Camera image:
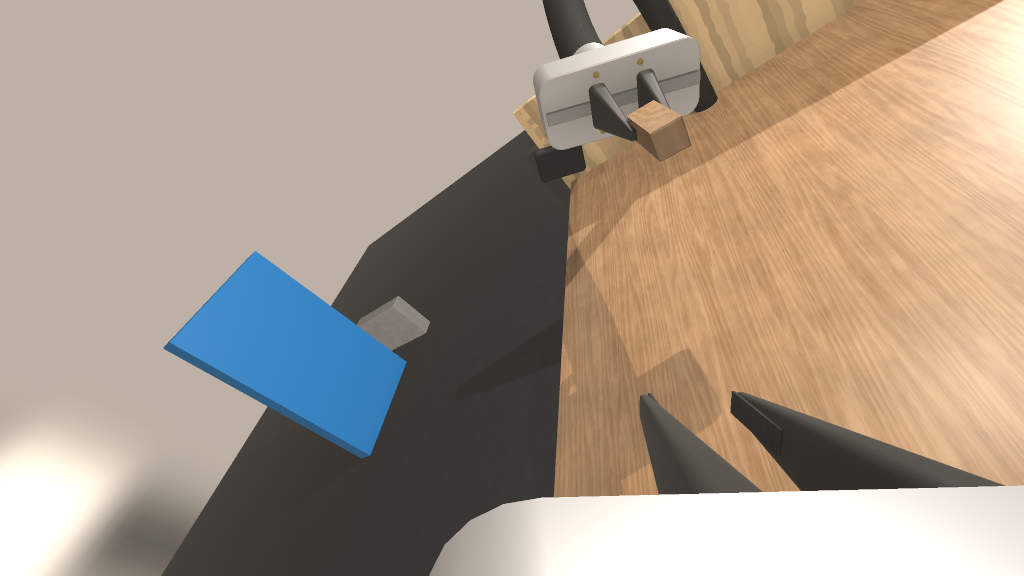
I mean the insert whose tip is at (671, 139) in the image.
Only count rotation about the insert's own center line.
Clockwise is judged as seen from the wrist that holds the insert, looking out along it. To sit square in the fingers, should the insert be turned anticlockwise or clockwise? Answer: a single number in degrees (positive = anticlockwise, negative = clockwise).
15

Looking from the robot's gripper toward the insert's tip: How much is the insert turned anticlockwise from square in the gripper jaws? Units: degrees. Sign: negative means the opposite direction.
-15
